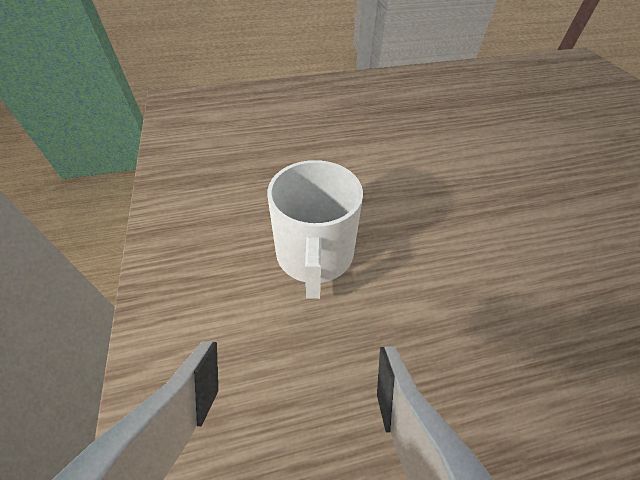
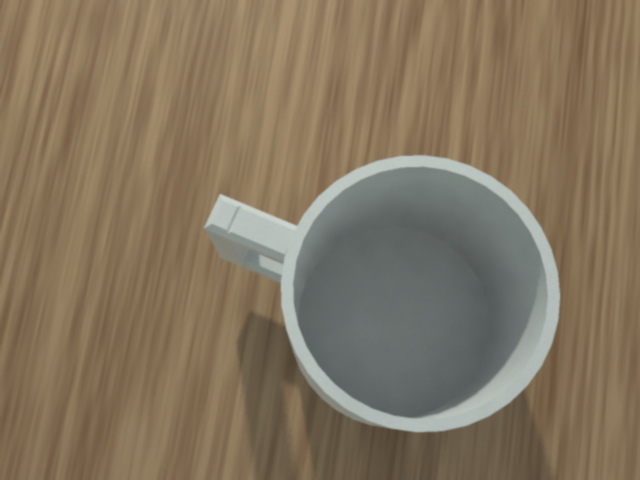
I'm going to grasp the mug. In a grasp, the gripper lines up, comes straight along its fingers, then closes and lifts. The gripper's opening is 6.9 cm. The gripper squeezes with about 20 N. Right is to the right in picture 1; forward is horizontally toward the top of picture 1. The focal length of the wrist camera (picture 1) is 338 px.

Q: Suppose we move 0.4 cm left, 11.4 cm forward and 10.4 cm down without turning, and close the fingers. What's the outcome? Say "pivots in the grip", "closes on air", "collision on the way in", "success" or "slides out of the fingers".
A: success

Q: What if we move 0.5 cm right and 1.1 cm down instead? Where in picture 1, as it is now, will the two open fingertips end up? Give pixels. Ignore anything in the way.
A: [235, 374] and [386, 379]

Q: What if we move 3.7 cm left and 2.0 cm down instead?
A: [148, 379] and [293, 384]
